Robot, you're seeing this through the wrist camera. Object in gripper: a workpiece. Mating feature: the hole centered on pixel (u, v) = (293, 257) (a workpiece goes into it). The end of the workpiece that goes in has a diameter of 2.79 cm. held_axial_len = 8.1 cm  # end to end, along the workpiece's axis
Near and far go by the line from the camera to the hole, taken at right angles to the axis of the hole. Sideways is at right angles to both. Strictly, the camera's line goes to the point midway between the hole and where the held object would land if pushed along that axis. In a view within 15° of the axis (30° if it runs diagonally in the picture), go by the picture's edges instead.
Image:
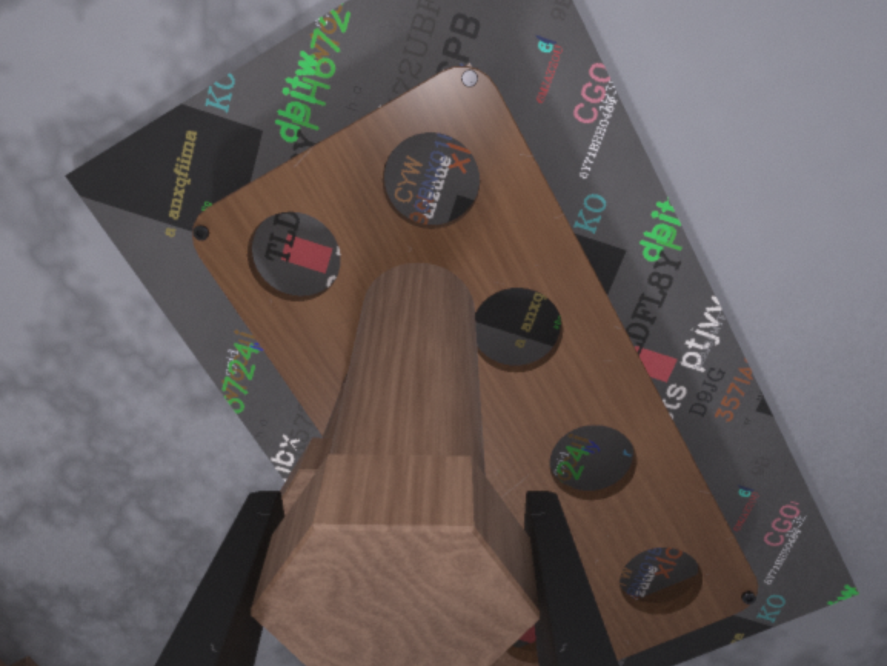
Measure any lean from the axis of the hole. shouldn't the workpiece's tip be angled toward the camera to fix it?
no
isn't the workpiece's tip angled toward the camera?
yes
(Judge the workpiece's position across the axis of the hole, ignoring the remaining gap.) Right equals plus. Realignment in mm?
-37 mm
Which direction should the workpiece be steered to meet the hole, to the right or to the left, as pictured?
It should be steered to the left.
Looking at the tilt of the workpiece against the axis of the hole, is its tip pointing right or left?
left
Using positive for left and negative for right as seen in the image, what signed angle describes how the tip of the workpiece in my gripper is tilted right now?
7°
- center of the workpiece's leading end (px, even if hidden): [419, 307]
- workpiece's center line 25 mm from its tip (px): [414, 369]
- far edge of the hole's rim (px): [274, 296]
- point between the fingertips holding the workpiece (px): [404, 507]
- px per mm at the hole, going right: 3.4
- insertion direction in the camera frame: [0.03, -0.27, 0.96]
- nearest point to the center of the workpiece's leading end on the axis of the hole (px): [259, 296]
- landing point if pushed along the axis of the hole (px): [427, 266]
